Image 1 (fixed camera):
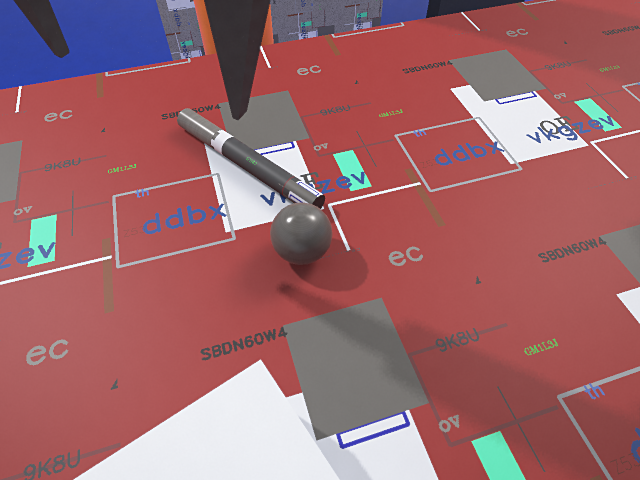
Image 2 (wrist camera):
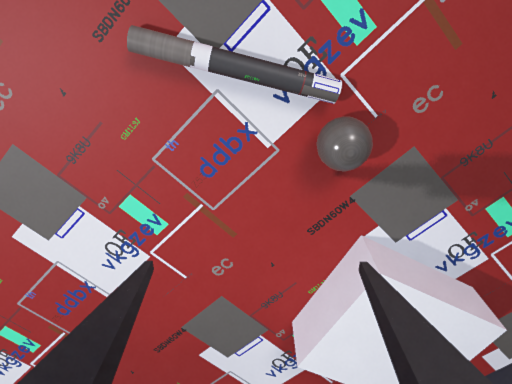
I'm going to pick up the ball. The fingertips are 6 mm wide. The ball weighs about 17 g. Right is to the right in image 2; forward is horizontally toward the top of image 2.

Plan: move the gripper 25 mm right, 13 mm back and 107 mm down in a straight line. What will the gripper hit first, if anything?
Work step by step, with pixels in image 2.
Path of the gripper's tip: [256, 264] to [289, 188]
Height above the table: 120 mm to 13 mm
Nothing is in the way.
Answer: Nothing
